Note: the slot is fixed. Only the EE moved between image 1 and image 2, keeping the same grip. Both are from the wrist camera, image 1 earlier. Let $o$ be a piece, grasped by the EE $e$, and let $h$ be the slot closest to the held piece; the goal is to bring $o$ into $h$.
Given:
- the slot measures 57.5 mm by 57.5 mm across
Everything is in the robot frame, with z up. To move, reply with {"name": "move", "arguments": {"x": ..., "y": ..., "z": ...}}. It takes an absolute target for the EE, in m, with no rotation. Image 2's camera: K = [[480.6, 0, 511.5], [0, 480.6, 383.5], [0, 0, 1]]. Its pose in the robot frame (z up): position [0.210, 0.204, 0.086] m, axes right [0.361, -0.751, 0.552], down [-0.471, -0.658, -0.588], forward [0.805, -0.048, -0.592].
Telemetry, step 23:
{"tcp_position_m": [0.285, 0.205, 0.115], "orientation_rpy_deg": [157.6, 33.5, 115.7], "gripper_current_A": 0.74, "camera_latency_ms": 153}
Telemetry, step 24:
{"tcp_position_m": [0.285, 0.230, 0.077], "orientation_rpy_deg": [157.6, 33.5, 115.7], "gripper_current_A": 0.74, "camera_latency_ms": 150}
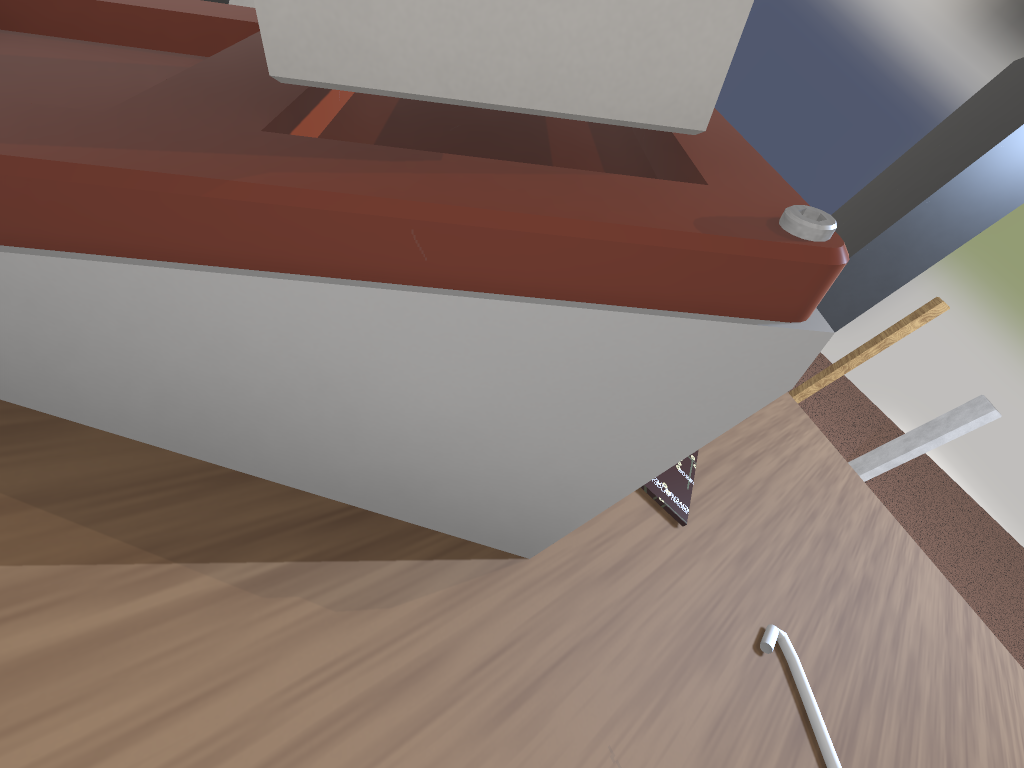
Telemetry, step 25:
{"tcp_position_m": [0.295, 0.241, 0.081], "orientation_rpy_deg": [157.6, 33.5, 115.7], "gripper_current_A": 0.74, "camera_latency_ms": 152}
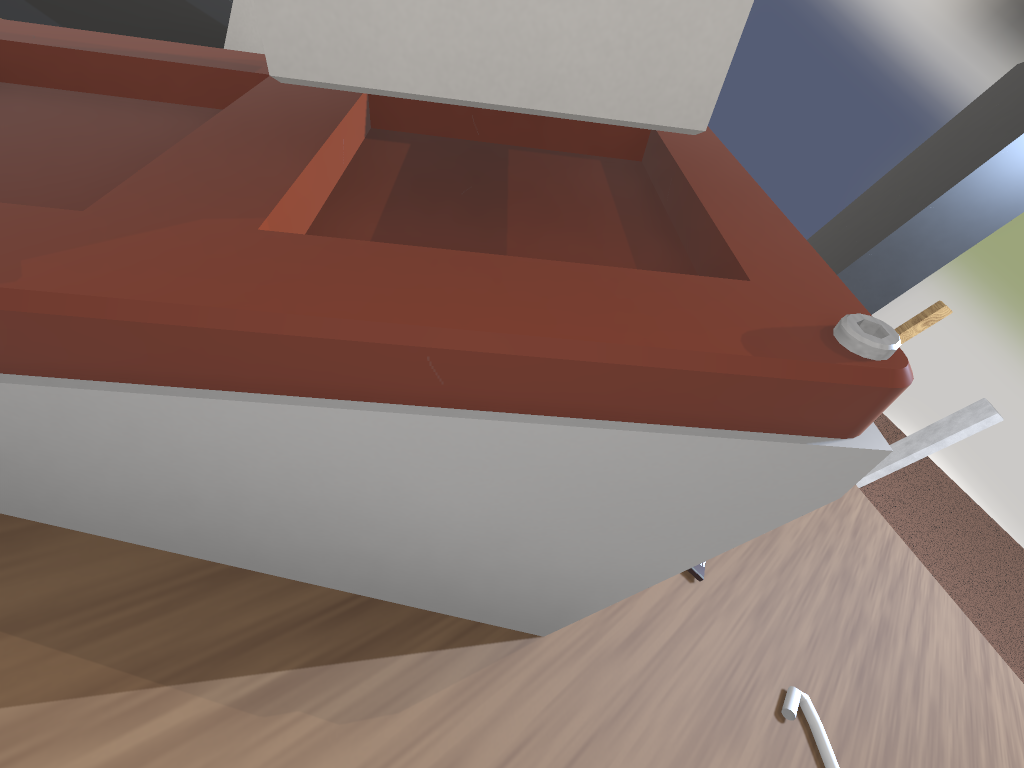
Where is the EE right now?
[0.295, 0.241, 0.081]

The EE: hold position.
{"name": "move", "arguments": {"x": 0.295, "y": 0.241, "z": 0.081}}

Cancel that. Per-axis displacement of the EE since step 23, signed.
[0.010, 0.036, -0.034]
